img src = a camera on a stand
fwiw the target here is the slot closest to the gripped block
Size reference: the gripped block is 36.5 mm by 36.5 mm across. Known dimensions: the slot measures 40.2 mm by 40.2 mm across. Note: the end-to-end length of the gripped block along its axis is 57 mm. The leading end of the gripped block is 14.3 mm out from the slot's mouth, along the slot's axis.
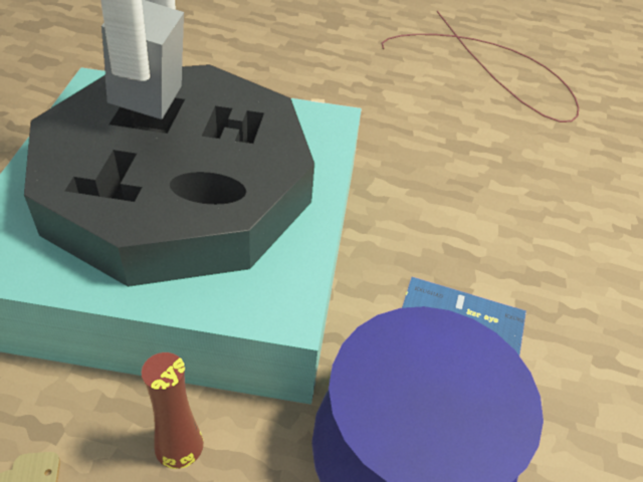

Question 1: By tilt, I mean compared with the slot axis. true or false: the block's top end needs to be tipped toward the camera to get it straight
false
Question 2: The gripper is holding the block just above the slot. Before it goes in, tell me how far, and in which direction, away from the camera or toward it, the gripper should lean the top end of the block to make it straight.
7 degrees, away from the camera
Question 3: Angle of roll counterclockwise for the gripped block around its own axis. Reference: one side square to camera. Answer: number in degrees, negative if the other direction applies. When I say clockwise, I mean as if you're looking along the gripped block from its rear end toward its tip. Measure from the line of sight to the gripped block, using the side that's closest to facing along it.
-23
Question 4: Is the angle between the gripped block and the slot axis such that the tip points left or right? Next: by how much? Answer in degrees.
6° left
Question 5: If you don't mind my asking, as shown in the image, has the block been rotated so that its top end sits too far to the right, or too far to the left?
Its top end sits 6° too far to the right.
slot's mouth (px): (148, 111)
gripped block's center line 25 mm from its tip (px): (144, 63)
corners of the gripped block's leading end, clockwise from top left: (130, 70), (181, 86), (161, 119), (107, 102)
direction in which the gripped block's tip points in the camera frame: [-0.20, 0.60, 0.77]
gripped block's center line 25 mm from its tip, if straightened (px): (140, 60)
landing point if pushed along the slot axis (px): (148, 111)
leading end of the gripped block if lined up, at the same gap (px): (145, 93)
